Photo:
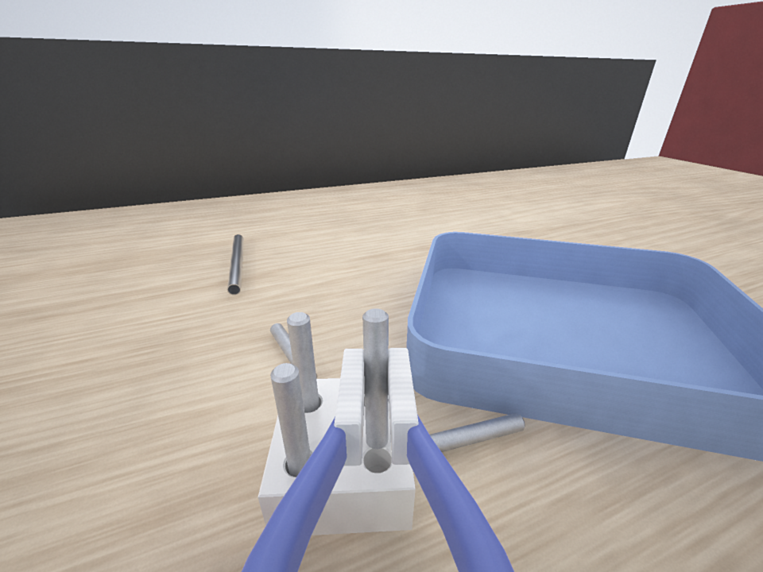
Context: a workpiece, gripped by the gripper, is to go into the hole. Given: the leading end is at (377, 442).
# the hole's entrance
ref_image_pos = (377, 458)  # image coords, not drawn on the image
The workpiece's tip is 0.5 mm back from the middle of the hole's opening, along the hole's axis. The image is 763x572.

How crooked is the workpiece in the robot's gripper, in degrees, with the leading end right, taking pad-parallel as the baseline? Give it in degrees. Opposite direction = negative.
0
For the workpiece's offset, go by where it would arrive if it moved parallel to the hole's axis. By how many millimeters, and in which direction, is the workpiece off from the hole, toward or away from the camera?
6 mm away from the camera
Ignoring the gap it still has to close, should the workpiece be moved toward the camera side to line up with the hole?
Yes
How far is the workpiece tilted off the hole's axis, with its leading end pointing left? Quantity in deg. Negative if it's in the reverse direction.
0
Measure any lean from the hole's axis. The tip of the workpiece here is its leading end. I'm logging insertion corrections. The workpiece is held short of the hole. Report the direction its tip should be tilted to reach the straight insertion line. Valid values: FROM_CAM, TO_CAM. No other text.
FROM_CAM
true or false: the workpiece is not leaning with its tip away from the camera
true
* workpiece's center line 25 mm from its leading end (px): (376, 386)
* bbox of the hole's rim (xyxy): [363, 446, 391, 472]
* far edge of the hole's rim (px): (377, 446)
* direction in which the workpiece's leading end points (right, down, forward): [0.00, 0.92, 0.40]
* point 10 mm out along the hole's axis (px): (377, 439)
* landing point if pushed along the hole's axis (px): (377, 443)
